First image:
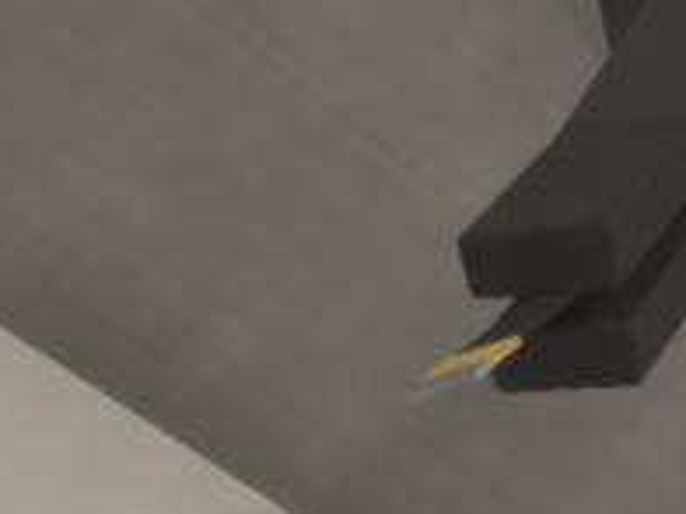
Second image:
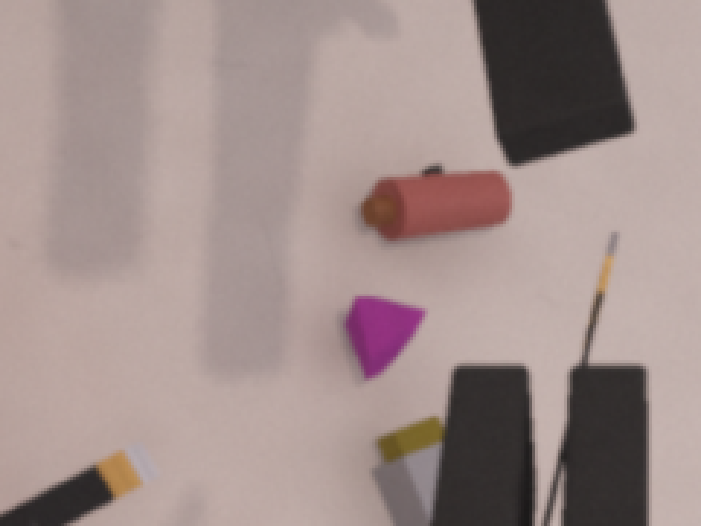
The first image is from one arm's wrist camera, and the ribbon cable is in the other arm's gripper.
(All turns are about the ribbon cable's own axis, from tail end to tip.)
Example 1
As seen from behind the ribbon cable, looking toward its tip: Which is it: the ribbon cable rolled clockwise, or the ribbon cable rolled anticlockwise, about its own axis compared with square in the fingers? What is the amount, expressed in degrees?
13° clockwise
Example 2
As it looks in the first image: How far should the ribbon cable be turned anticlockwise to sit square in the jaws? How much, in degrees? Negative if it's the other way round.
-13
